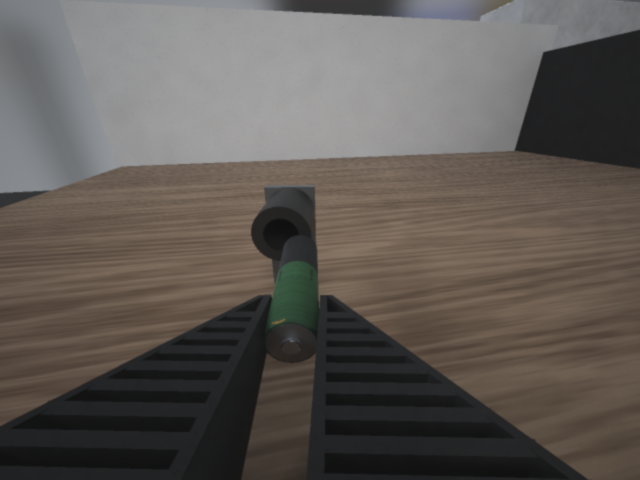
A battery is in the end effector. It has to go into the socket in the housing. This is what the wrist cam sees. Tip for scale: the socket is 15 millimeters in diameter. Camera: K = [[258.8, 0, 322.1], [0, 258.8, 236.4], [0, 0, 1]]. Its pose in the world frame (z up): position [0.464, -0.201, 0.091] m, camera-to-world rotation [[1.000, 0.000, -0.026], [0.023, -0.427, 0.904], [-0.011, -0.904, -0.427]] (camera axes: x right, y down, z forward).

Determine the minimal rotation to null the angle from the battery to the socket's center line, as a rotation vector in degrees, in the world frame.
[0, 0, -3]

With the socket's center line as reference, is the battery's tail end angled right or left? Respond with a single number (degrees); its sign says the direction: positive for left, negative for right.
-3

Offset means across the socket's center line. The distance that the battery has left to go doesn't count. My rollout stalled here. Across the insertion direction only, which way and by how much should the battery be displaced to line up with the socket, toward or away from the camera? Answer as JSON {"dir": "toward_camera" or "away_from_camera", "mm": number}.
{"dir": "toward_camera", "mm": 3.8}

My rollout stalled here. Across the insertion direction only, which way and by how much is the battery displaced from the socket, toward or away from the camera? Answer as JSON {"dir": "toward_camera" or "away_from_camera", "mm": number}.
{"dir": "away_from_camera", "mm": 3.8}
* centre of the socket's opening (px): [281, 235]
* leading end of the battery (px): [300, 250]
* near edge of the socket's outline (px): [285, 219]
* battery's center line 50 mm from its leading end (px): [291, 344]
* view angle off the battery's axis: 28°
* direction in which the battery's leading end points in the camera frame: [-0.03, -0.42, 0.91]
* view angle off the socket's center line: 27°

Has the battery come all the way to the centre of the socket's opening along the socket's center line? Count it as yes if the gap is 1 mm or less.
yes
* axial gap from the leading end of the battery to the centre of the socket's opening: 0.5 mm
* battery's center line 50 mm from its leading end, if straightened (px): [280, 344]
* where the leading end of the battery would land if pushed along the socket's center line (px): [300, 249]
